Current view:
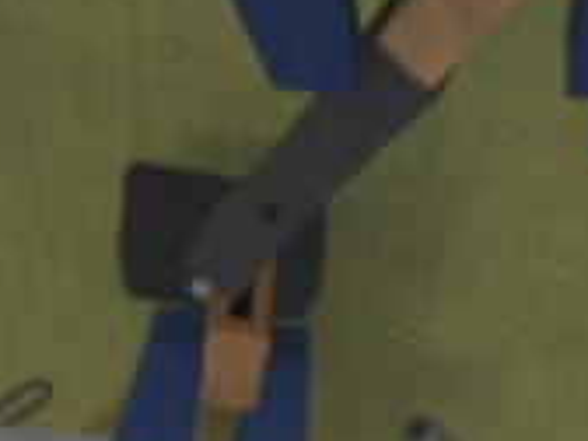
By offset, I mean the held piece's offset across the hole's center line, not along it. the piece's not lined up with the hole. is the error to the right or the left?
to the left

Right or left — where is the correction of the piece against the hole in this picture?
Right

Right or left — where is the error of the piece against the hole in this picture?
Left

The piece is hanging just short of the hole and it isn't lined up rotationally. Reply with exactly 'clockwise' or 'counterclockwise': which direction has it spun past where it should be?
clockwise

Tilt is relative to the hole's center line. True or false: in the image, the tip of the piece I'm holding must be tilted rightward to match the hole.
True

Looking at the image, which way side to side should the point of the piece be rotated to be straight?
Right
